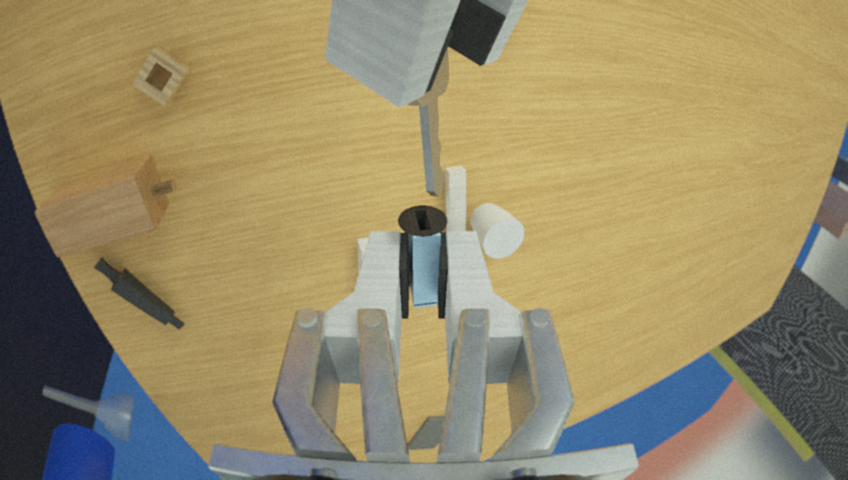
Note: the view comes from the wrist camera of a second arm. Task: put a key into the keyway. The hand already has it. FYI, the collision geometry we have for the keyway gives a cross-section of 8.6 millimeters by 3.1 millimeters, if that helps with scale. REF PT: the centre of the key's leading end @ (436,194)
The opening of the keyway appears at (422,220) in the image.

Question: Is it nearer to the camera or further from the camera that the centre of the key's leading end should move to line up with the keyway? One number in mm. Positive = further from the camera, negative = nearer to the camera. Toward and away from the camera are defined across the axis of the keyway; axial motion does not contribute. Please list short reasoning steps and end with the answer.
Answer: Tip at (436,194), keyway at (422,220)
Gap along the axis ≈ 4.9 mm
Pushed straight in, it lands at (435,208)
Its miss has a component of 11.8 px further from the camera
Scale that way ≈ 2.21 px/mm
Offset = 11.8 / 2.21 = 5.3 mm
Answer: -5.3

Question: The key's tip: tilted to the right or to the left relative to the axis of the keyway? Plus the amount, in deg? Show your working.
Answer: Tip at (436,194)
20 mm back along its center line: (431,126)
If it were straight, that would be at (438,130)
The difference has a component of 7.1 px to the left
At about 3.95 px/mm, that's 7.1 / 3.95 = 1.8 mm
Its tail end leans asin(1.8 / 20) = 5° that way, so its tip points to the right
Answer: 5° right

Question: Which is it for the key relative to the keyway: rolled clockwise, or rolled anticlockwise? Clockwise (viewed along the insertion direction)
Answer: clockwise

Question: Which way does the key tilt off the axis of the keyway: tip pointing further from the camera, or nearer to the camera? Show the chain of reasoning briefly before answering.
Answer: If it were straight, the key would be seen about 54° from end-on
It's seen about 63° from end-on
Its tail end leans 63 - 54 = 9° further from the camera, so its tip points nearer to the camera
Answer: nearer

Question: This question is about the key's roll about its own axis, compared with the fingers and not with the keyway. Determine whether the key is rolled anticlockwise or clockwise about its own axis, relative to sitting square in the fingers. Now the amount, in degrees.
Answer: 12° anticlockwise

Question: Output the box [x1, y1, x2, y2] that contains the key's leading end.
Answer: [430, 192, 441, 197]

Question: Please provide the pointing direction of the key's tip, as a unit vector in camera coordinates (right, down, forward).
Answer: [0.08, 0.83, 0.56]
